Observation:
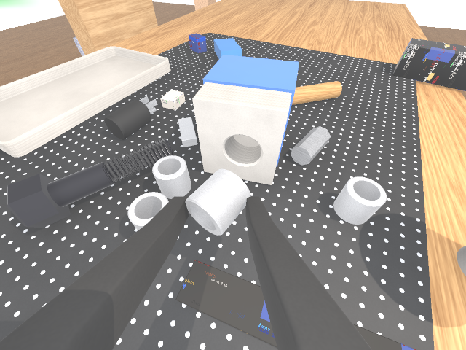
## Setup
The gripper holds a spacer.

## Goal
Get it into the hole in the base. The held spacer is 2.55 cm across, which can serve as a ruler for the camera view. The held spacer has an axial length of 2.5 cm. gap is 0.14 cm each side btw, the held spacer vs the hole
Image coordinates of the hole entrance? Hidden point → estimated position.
(242, 151)
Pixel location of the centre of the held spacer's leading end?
(232, 186)
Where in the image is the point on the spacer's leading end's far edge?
(229, 197)
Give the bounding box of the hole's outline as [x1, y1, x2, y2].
[224, 136, 261, 165]
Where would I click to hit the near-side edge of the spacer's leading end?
(235, 174)
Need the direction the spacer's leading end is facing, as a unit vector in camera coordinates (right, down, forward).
[0.60, -0.61, 0.51]
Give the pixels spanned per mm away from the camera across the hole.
1.0
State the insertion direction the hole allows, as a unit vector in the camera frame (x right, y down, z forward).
[0.26, -0.73, 0.64]
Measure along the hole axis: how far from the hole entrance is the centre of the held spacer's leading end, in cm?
4.2 cm
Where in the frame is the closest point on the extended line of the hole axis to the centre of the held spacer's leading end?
(226, 196)
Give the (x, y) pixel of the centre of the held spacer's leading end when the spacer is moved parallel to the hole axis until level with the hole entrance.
(248, 140)
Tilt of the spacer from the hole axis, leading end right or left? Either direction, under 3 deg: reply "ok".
Right
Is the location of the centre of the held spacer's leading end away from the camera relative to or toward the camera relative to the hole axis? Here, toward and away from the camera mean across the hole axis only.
Toward
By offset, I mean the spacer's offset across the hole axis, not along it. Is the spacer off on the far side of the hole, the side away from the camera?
No
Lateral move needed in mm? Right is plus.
-1 mm
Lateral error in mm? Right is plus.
1 mm
